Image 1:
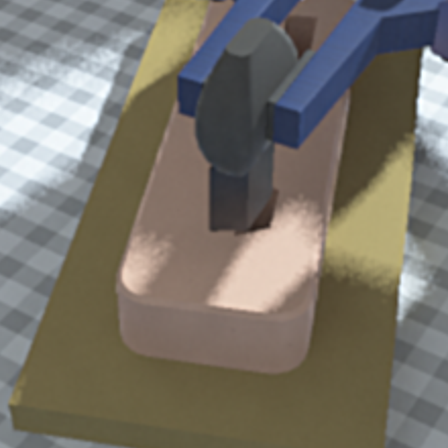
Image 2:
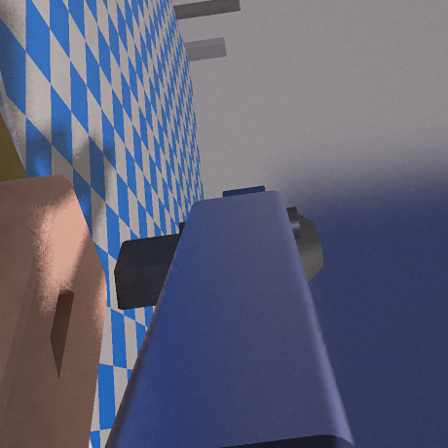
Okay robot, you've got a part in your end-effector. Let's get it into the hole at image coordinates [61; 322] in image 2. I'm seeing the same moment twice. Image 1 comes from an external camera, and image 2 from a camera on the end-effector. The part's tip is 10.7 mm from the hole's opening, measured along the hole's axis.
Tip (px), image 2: [121, 269]
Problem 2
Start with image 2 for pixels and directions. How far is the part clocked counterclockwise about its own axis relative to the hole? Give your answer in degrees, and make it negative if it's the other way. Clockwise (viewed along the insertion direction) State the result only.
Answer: -16
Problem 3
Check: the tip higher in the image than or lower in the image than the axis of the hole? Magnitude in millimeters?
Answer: Higher, 9 mm
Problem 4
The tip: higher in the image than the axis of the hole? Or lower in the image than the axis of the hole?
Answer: Higher
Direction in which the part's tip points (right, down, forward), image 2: [-0.99, 0.14, 0.02]
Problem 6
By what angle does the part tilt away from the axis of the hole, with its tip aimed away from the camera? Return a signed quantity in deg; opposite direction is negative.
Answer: 0
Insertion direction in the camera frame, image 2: [-0.99, 0.14, 0.02]
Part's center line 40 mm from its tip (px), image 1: [249, 49]
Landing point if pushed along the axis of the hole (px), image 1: [243, 245]
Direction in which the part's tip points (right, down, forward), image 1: [0.03, 0.69, 0.72]
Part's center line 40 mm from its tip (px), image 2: [305, 244]
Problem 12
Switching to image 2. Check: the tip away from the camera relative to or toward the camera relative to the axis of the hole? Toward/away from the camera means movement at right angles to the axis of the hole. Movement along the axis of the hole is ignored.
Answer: Away
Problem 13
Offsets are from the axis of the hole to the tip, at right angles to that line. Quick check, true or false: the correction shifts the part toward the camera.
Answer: True
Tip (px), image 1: [244, 209]
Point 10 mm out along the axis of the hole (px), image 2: [111, 315]
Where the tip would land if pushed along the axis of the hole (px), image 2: [72, 276]
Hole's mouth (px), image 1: [258, 207]
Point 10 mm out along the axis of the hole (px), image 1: [259, 173]
